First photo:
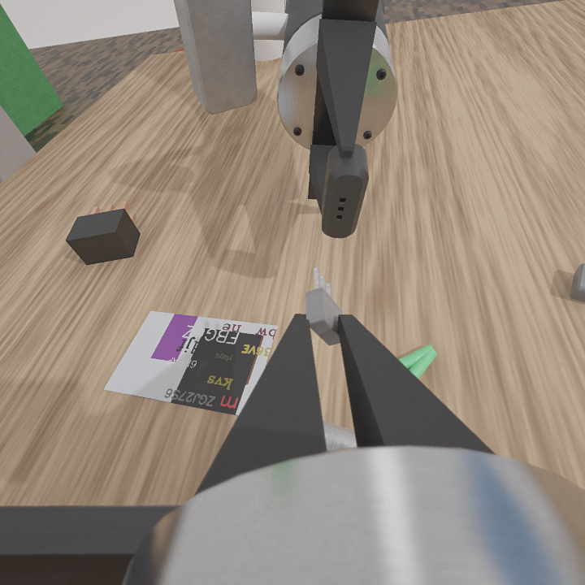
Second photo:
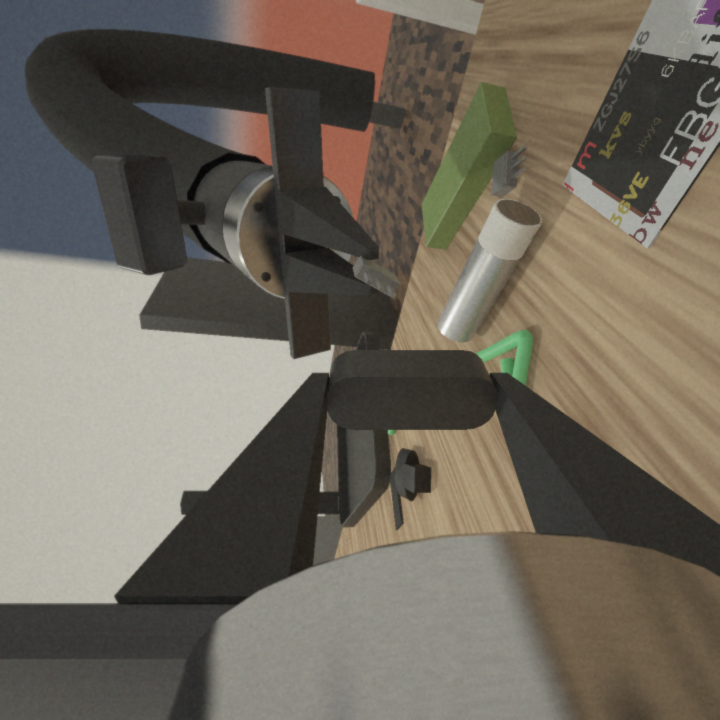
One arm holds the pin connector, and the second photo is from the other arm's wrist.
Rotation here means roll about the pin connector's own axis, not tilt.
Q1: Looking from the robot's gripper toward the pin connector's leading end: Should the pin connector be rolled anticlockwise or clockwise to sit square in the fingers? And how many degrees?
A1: Clockwise, 31.1 degrees

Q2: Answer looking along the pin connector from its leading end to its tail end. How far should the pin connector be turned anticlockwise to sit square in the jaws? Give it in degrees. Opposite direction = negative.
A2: 31.1

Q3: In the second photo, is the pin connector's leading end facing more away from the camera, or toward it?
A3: Toward
